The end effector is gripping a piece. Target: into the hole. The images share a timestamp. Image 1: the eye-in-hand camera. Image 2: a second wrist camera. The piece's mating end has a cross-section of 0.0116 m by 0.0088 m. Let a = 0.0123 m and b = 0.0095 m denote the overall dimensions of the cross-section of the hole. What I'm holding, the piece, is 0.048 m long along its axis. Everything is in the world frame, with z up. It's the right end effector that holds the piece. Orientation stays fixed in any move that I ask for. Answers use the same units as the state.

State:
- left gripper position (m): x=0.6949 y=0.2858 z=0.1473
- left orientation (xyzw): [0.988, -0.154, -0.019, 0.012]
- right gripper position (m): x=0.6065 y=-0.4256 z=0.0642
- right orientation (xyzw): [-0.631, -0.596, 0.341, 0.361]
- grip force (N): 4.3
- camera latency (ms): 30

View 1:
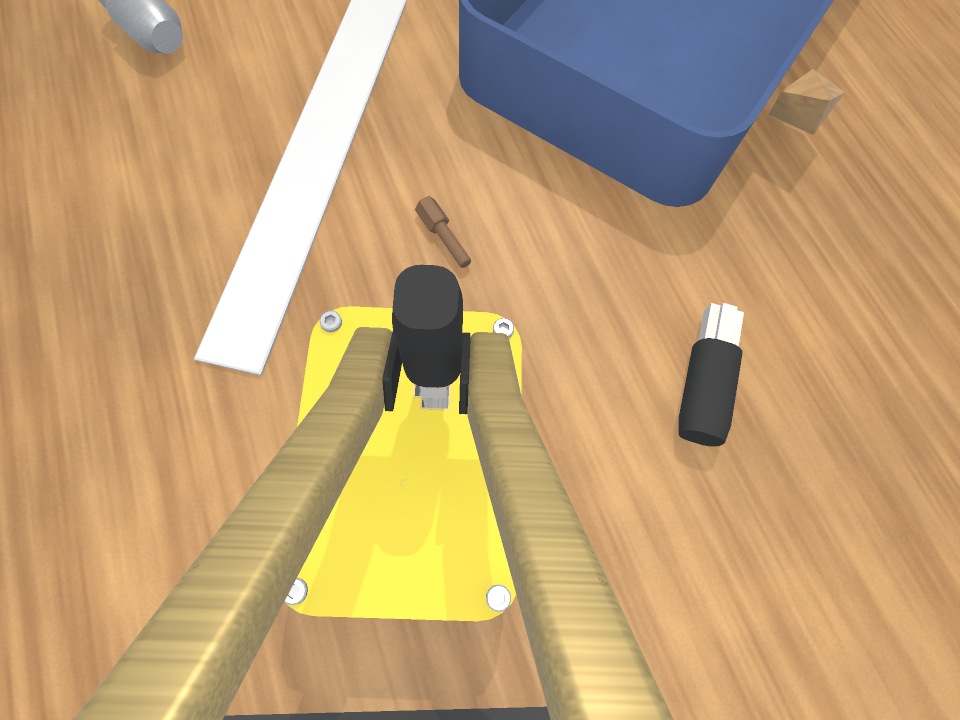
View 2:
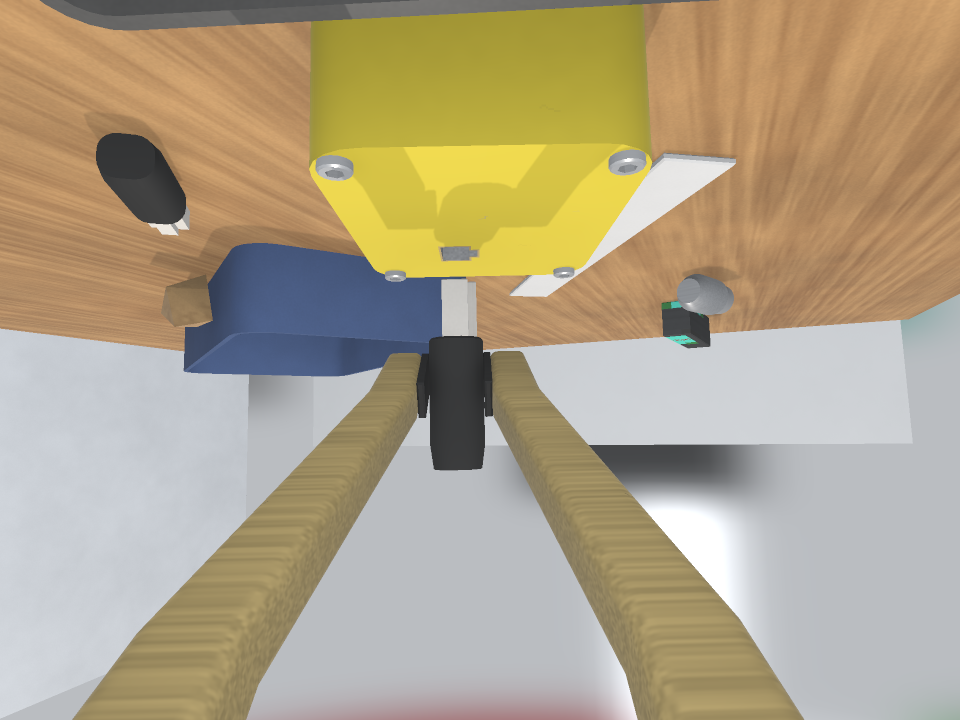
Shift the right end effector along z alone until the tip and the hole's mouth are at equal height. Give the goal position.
x=0.6065 y=-0.4256 z=0.0560
